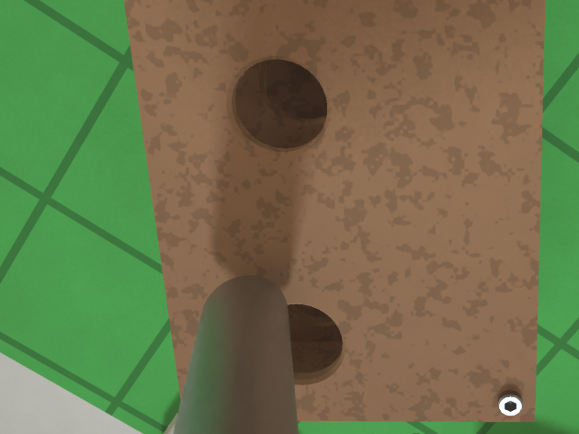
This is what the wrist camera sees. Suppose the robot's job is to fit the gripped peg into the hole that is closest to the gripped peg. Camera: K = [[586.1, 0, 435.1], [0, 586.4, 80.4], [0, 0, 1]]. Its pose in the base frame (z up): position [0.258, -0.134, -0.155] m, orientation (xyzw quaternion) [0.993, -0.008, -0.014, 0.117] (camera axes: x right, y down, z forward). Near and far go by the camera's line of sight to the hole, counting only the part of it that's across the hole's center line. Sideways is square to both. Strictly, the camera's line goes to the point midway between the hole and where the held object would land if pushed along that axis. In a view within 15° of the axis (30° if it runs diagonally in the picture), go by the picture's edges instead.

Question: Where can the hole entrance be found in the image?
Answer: (298, 344)

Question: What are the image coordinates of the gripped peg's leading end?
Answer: (245, 316)

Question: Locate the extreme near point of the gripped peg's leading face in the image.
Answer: (260, 276)

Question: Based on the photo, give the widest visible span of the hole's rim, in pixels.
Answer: 87 px

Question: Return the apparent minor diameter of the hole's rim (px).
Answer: 74 px

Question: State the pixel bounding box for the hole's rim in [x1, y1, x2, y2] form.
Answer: [255, 306, 341, 381]

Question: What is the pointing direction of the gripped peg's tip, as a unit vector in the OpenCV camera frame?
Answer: [-0.28, -0.06, 0.96]

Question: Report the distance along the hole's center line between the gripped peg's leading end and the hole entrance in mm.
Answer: 7.0 mm

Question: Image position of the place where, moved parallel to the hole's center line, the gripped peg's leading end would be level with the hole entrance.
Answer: (256, 294)

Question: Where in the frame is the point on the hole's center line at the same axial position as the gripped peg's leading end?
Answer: (289, 368)

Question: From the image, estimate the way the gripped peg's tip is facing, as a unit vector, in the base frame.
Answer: [-0.31, -0.16, -0.94]

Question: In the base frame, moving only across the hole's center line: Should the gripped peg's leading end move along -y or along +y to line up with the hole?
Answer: -y

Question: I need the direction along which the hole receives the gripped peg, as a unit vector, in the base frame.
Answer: [0.00, 0.00, -1.00]

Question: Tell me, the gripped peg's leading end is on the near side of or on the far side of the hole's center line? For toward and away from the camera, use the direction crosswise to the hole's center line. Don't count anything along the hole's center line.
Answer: near side

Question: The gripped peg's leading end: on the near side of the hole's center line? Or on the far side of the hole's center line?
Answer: near side

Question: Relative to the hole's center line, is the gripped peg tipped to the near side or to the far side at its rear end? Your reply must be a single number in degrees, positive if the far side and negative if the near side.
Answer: -16

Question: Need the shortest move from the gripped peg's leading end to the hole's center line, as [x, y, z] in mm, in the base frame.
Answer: [7.8, -11.9, 0.0]

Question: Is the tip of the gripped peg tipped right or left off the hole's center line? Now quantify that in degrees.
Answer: left, 12°

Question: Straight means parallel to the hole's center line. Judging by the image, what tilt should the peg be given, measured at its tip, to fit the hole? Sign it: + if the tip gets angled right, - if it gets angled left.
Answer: 12°

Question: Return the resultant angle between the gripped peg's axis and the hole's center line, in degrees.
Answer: 20°

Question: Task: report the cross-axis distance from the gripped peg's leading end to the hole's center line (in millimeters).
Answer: 14.2 mm
